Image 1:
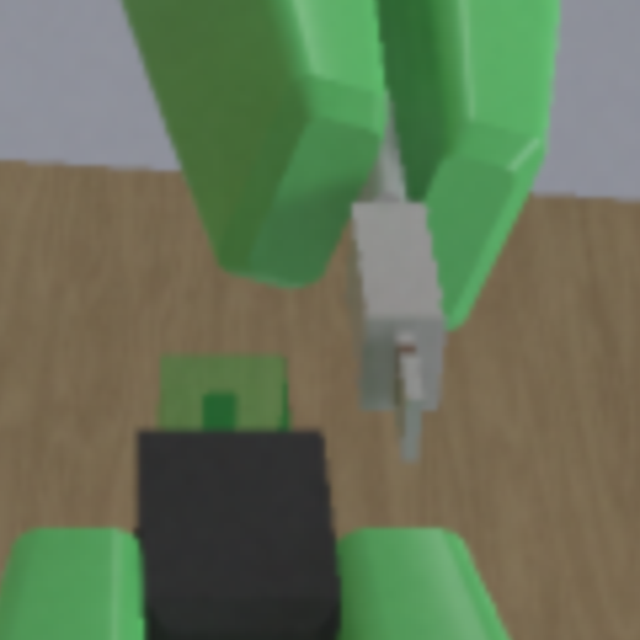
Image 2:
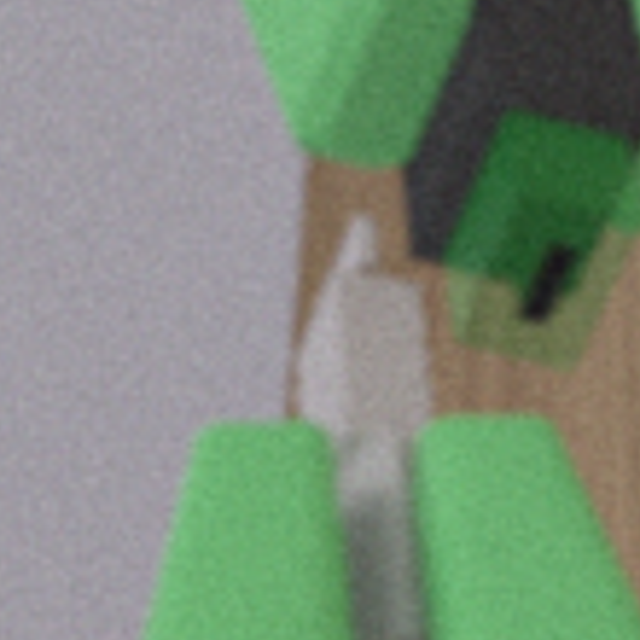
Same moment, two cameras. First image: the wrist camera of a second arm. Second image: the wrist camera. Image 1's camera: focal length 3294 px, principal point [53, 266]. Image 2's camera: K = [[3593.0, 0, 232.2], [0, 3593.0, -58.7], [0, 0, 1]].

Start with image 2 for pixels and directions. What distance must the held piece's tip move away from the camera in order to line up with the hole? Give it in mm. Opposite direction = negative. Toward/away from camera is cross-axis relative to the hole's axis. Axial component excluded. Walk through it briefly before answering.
Image 2: leading end at [351, 249], hole at [548, 283]
Image 1: leading end at [412, 431], hole at [219, 431]
Let g be the gap along the axis, d the offset away from image 2's camera, and s the offset to the right in image 2
s ≈ -10.2 mm
In image 2 it looks -3.3 mm out along the axis: 0.61 g + 0.79 d + 0.03 s = -3.3
In image 1 it looks -0.7 mm out along the axis: 0.6 g - 0.69 d + 0.4 s = -0.7
Solving: g = 0.7 mm, d = -4.3 mm
=> 4.3

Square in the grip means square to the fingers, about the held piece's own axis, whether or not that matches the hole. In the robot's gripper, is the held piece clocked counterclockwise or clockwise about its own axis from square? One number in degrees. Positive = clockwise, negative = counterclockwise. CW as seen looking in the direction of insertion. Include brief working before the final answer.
Across its leading end, its midline runs from [342, 247] to [359, 251]
Square in the fingers, that would run from [342, 249] to [360, 249]
So it's rolled about 17° clockwise
=> 17
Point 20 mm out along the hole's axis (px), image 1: [205, 236]
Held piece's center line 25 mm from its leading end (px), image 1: [376, 193]
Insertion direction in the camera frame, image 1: [0.00, 0.56, -0.83]
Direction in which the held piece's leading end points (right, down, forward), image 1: [0.00, 0.56, -0.83]
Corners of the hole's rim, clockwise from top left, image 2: [551, 242], [579, 249], [545, 324], [517, 317]
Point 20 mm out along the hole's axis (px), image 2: [587, 533]
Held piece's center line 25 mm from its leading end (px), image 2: [377, 569]
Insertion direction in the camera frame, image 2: [-0.02, -0.53, 0.85]
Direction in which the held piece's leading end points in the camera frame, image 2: [-0.02, -0.53, 0.85]
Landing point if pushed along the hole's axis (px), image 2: [350, 242]
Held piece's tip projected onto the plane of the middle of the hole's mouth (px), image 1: [413, 437]

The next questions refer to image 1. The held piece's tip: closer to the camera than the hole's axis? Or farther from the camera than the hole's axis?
Farther

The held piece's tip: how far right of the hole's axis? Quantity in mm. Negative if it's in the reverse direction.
10.8

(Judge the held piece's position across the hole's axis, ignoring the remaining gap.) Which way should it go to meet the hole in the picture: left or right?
Left
